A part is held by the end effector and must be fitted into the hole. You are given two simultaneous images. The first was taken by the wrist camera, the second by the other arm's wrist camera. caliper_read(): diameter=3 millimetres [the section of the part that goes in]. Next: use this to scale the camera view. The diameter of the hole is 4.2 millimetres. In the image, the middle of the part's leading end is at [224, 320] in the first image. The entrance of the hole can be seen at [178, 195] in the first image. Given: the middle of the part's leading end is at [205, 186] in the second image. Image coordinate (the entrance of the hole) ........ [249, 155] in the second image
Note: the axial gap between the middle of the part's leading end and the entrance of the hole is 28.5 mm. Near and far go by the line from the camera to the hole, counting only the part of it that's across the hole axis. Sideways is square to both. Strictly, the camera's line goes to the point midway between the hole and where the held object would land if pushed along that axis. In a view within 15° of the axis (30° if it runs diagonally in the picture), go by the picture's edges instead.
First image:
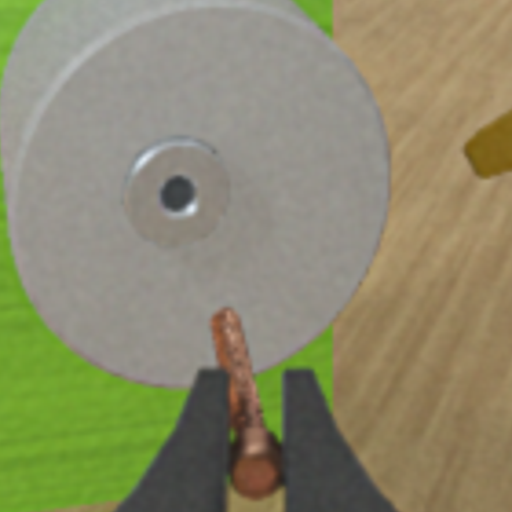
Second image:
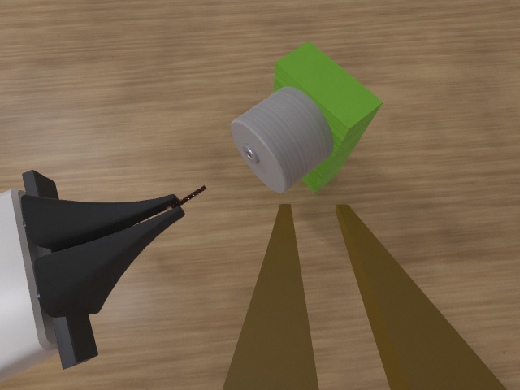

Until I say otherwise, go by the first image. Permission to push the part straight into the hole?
No. Tilt the part's rear end 6° to the right, pivoting on its tip. Move the part 0.7 mm to the right and 0.6 mm nearer to the camera. Then push it straight in.
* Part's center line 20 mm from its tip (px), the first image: [254, 454]
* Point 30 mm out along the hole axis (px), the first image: [232, 318]
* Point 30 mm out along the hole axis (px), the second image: [203, 188]
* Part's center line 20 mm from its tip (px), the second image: [172, 208]
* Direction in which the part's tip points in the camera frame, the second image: [0.82, -0.55, 0.15]
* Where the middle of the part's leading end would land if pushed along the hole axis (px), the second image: [248, 155]
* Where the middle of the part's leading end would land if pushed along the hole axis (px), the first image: [175, 203]
